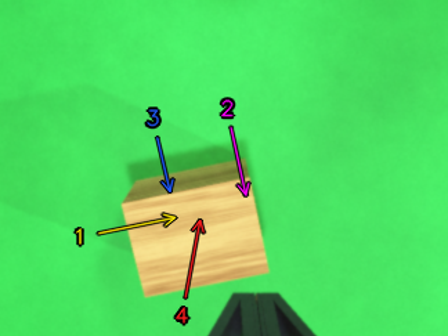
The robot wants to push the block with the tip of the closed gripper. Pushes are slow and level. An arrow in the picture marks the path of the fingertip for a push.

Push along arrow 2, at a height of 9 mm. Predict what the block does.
It slides, and turns clockwise by about 25° (seen from above).
